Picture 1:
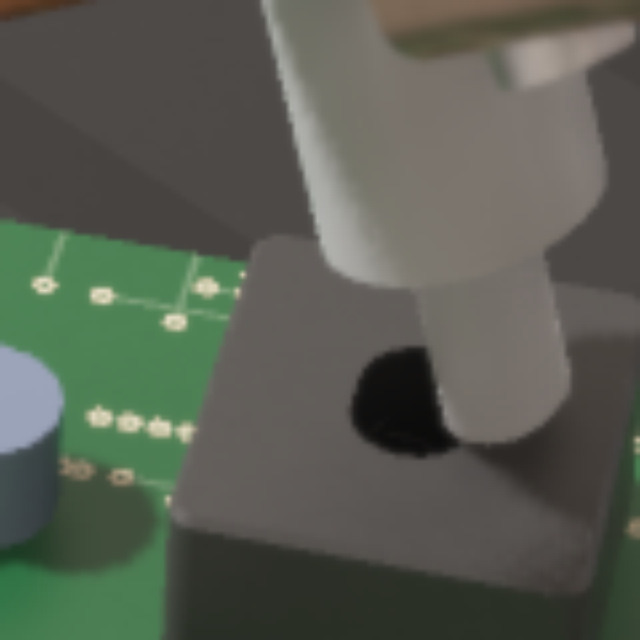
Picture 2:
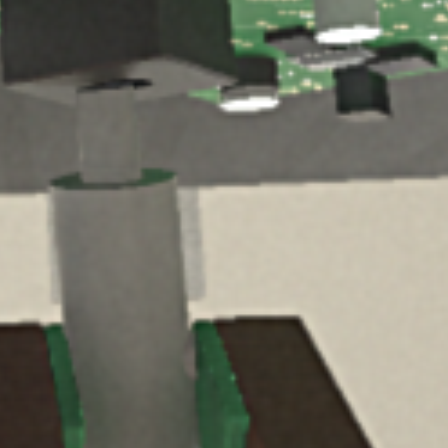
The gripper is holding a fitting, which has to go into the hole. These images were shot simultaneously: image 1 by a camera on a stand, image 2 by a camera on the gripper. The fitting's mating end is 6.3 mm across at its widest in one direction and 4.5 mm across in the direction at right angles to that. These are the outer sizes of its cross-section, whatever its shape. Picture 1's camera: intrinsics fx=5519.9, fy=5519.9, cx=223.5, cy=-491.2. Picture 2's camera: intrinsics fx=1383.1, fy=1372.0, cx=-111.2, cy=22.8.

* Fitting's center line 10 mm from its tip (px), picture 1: [462, 201]
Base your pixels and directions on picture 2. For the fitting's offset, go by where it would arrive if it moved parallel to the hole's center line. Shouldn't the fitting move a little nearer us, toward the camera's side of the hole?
No
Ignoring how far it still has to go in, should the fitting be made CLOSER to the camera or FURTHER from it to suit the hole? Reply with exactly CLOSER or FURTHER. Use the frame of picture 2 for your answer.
FURTHER
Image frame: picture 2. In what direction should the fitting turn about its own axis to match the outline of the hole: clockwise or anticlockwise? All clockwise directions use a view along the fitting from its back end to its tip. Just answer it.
Anticlockwise
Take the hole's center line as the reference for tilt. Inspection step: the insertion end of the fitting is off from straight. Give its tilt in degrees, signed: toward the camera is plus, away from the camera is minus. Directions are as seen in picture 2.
19.0°
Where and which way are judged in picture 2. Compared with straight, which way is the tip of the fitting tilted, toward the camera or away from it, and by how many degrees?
Toward the camera, 19.0°
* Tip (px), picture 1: [510, 406]
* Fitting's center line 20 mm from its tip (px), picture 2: [121, 273]
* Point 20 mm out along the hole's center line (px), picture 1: [449, 28]
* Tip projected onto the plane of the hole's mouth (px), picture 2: [103, 79]
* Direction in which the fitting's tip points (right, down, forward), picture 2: [-0.10, -0.99, -0.06]
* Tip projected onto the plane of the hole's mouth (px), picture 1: [508, 422]
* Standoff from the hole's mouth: 0.9 mm
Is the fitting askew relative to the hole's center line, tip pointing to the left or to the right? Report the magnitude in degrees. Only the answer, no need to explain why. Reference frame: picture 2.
1.4 degrees left
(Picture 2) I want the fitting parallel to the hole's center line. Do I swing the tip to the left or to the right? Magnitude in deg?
1.4 degrees right
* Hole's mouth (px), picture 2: [120, 85]
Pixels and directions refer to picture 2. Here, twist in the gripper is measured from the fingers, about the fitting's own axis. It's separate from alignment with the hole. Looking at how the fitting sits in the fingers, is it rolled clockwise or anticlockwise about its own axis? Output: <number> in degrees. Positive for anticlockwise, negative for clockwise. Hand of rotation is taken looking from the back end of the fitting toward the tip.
16.5
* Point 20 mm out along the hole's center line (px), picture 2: [133, 273]
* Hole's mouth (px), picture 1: [416, 401]
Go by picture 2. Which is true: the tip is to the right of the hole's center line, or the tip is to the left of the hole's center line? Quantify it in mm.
1.7 mm left
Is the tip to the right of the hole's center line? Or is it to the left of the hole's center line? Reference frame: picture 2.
Left
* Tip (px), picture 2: [103, 87]
